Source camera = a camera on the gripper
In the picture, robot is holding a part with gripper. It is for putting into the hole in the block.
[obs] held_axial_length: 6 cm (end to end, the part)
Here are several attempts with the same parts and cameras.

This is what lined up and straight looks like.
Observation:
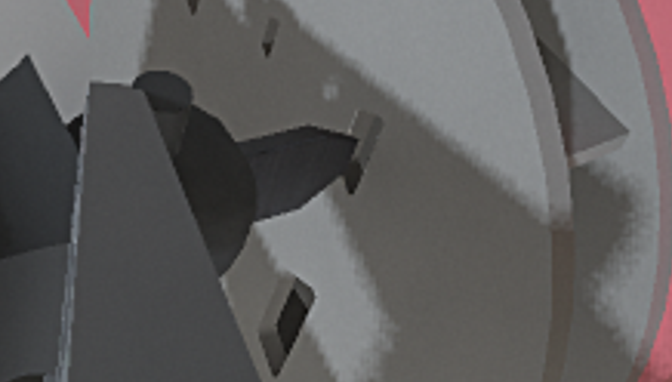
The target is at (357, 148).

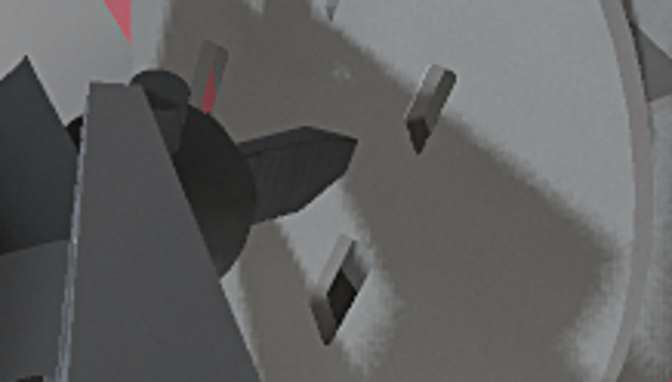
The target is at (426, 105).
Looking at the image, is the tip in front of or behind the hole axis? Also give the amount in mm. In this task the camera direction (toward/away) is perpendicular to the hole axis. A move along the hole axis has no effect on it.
Behind, 5.6 mm
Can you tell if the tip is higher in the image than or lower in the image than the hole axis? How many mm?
Lower, 3.7 mm
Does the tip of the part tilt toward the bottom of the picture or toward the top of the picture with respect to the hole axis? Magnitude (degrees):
Up, 1 deg
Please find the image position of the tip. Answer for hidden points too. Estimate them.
(348, 152)

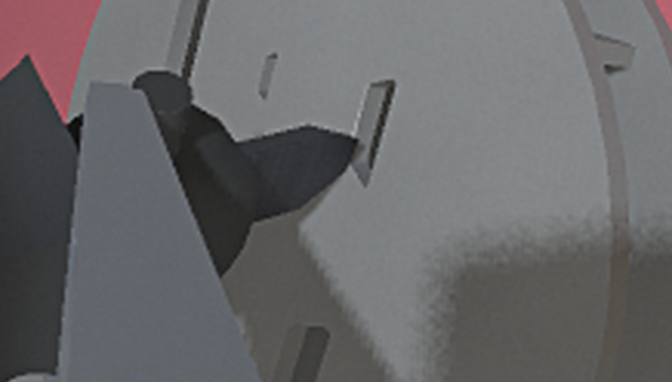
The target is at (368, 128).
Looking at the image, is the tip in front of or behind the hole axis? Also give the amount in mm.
Behind, 2.7 mm
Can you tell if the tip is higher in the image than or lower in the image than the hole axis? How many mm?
Lower, 3.3 mm
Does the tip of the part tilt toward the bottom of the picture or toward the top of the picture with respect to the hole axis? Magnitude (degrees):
Up, 15 deg
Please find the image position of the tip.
(348, 151)

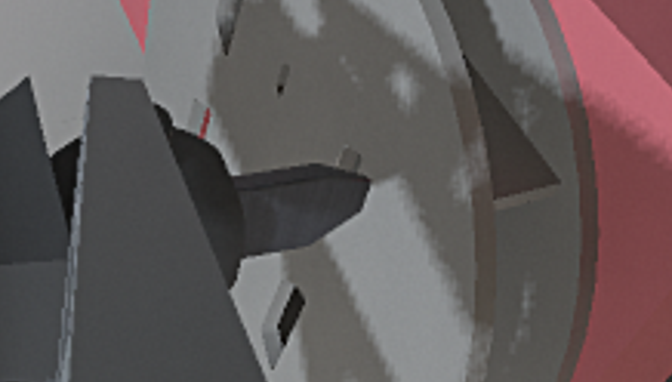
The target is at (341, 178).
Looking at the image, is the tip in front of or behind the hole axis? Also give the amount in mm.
In front, 31.4 mm
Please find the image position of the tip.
(363, 191)

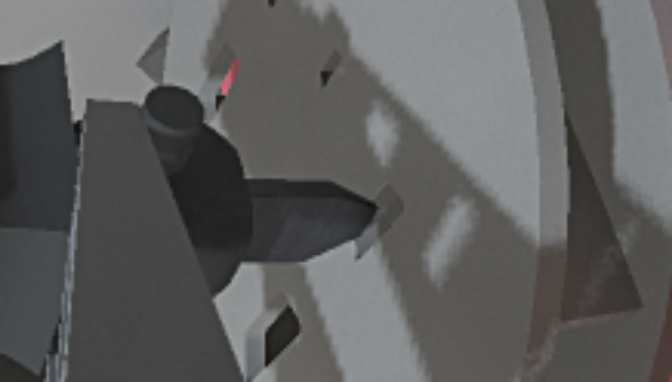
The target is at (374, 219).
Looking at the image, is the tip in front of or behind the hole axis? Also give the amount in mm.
Behind, 1.5 mm
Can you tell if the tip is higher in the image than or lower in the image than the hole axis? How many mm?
Higher, 0.3 mm
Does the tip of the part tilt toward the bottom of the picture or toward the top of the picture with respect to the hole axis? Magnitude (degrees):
Down, 2 deg
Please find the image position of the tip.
(367, 217)

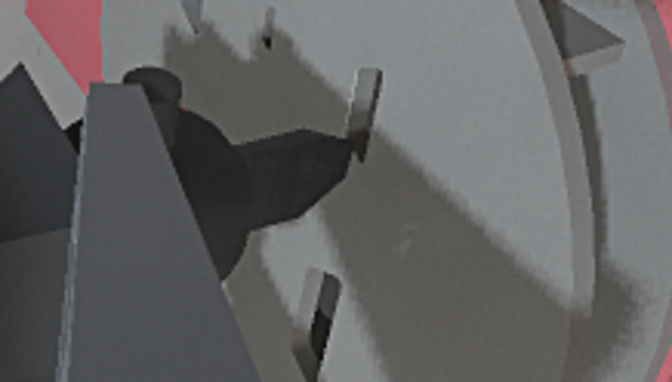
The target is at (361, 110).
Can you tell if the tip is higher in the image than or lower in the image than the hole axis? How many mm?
Lower, 5.8 mm
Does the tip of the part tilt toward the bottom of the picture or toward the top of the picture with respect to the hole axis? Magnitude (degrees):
0 deg
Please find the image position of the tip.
(346, 156)

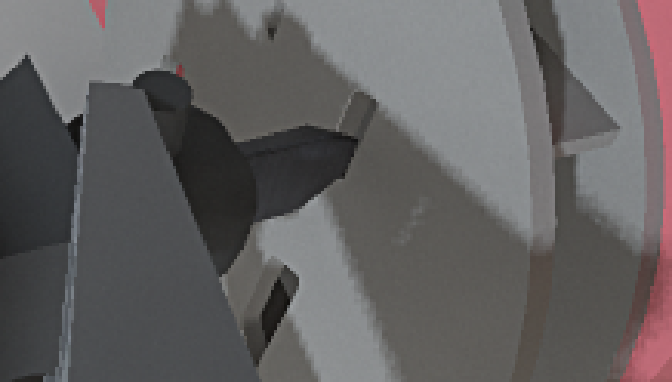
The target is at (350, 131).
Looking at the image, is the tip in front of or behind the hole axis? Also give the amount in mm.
In front, 0.9 mm
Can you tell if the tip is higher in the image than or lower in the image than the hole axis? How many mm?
Lower, 2.8 mm
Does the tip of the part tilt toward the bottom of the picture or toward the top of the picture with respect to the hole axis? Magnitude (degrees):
Up, 5 deg
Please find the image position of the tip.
(348, 151)

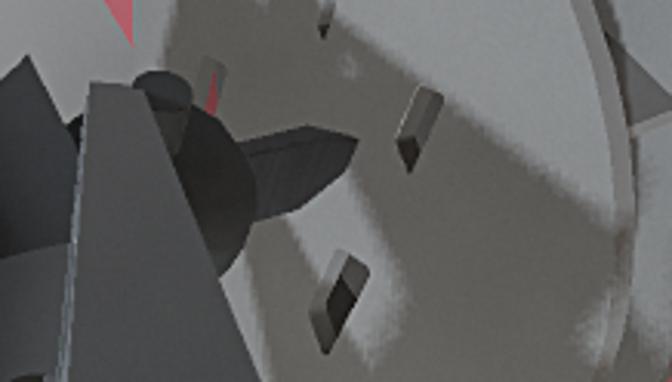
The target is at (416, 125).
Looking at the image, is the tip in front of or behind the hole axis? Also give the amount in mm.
Behind, 1.6 mm
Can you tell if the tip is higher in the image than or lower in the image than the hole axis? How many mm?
Lower, 0.9 mm
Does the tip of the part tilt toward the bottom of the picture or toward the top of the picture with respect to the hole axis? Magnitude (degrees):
0 deg
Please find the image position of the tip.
(348, 151)
